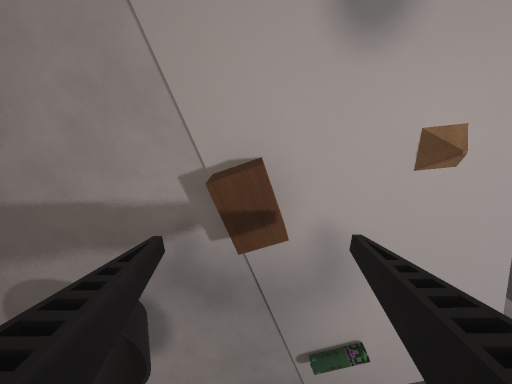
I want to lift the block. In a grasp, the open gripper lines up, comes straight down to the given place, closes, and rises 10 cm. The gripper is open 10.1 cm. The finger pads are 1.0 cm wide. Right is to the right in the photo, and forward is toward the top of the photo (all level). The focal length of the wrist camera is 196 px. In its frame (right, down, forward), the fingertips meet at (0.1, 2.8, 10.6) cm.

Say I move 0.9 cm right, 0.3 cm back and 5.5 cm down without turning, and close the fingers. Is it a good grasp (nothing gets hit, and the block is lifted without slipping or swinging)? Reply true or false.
true
